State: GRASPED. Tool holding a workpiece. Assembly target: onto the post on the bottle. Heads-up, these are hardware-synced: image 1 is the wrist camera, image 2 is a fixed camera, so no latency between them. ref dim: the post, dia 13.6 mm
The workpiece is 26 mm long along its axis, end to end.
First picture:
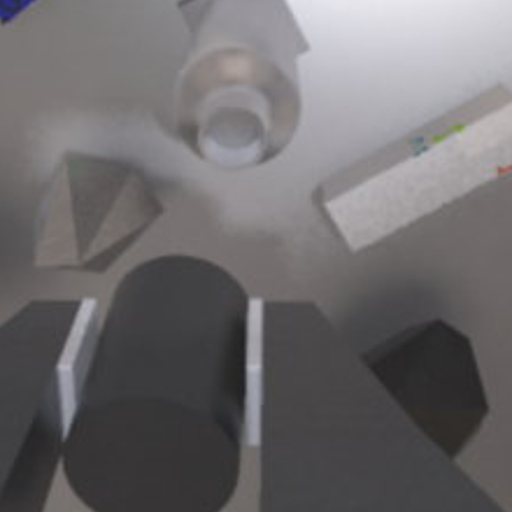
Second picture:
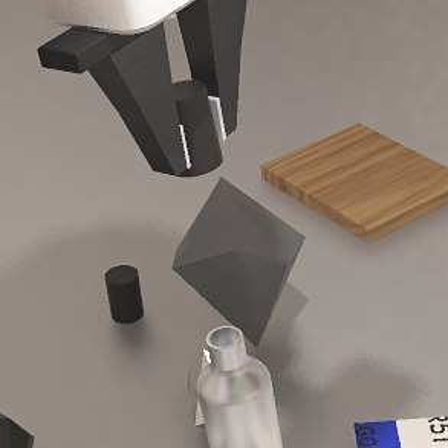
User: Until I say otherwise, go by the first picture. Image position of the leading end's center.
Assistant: [181, 314]

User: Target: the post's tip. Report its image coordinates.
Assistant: [232, 139]

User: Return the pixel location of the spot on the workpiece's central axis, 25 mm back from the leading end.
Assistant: [151, 461]

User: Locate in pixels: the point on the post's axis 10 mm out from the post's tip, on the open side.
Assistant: [230, 156]

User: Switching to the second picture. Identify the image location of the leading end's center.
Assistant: [197, 165]

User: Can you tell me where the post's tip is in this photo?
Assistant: [224, 336]

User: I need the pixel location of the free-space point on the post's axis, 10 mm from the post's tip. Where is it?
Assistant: [219, 315]

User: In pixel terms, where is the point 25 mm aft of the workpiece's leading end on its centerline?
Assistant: [178, 93]

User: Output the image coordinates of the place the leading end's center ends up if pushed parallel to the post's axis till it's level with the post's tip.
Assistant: [230, 330]

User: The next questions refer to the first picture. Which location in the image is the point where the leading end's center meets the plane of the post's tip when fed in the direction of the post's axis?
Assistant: [212, 139]

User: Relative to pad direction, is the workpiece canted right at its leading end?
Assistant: yes

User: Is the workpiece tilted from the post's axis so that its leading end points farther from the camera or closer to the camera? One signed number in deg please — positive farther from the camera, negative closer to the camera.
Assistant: -6

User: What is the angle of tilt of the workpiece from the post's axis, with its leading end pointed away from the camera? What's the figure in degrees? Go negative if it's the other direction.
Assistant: -6

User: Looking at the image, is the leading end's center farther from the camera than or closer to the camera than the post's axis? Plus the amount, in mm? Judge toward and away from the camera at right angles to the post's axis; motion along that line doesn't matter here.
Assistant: farther, 0.7 mm

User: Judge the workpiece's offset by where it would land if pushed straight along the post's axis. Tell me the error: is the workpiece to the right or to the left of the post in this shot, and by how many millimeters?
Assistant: To the left, 3.8 millimeters

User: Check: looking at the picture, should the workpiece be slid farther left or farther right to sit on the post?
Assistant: Farther right

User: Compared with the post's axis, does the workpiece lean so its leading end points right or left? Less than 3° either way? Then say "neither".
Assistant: neither

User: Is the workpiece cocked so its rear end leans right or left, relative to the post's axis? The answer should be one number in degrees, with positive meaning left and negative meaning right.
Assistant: +1
